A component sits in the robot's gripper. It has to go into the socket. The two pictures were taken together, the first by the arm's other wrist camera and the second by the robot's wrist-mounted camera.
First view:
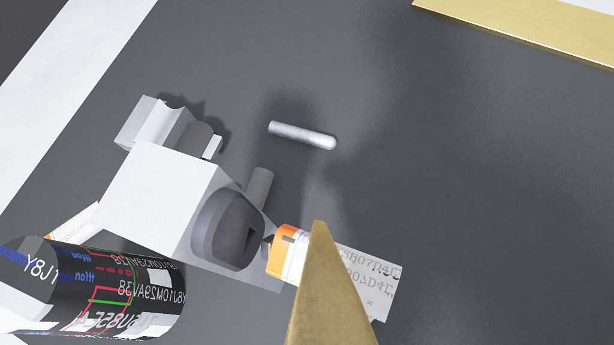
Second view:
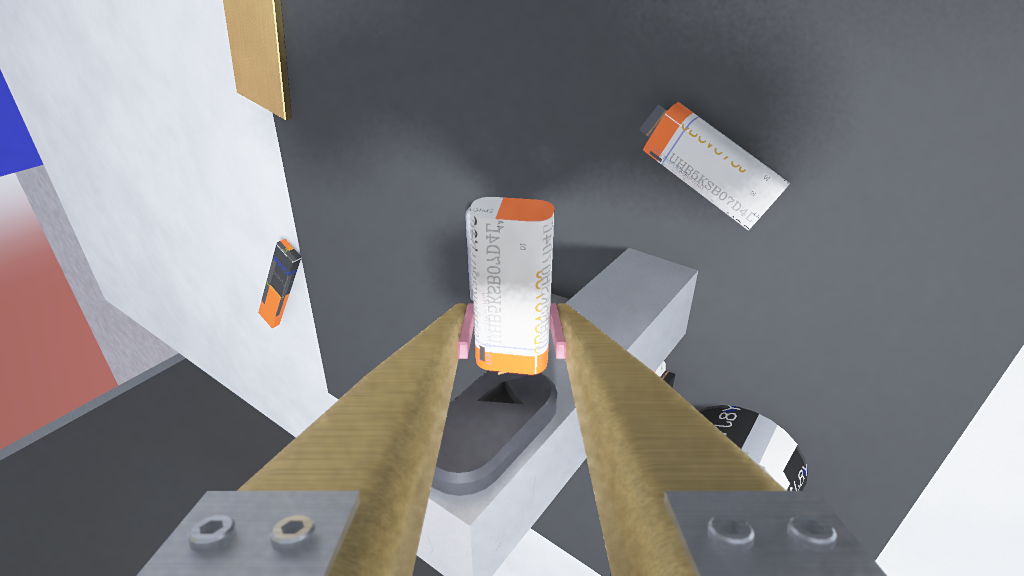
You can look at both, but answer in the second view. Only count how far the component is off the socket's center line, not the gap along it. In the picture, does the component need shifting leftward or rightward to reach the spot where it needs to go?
It needs shifting leftward.
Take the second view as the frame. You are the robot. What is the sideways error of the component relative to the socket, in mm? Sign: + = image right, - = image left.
+3 mm
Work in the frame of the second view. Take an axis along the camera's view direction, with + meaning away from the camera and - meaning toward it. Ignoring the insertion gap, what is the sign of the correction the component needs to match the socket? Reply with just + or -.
-
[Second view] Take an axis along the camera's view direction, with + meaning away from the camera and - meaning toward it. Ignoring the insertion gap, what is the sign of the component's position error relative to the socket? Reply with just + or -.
+
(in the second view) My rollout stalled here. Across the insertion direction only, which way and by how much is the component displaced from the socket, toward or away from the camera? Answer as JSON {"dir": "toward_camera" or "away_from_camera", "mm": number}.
{"dir": "away_from_camera", "mm": 4}
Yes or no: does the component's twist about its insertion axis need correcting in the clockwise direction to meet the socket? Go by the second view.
Yes
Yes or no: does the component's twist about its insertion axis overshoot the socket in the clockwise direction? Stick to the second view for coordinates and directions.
No
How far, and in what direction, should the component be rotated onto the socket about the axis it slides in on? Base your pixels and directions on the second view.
28 degrees clockwise
